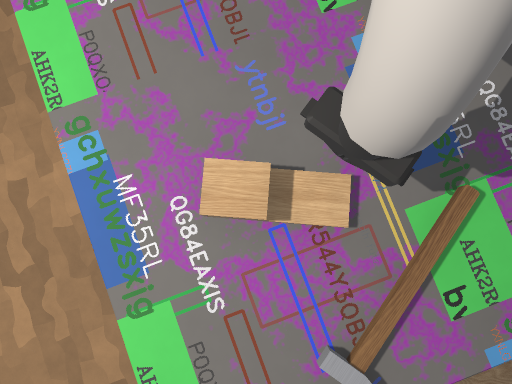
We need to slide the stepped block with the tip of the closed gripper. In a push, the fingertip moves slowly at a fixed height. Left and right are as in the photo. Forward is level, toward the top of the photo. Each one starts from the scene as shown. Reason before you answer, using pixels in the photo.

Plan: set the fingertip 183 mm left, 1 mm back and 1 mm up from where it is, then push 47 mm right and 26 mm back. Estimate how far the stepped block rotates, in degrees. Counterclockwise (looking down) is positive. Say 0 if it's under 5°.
Center of mass: (258, 193)
Path: (182, 155) to (224, 177)
Looking along the push, its line passes 1 mm right of the center of mass.
That leaves almost no lever to turn it.
Answer: 0

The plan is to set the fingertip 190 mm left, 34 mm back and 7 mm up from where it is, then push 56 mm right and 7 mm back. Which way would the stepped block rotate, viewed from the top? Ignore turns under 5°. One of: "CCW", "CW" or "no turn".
Center of mass: (258, 193)
Path: (174, 182) to (224, 189)
The line of the push goes through the center of mass.
That leaves almost no lever to turn it.
Answer: no turn

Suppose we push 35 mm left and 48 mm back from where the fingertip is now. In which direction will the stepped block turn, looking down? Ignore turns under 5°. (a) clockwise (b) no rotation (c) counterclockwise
Center of mass: (258, 193)
Path: (342, 154) to (312, 196)
Looking along the push, its line passes 51 mm left of the center of mass.
Pushing on the left turns it clockwise.
Answer: a
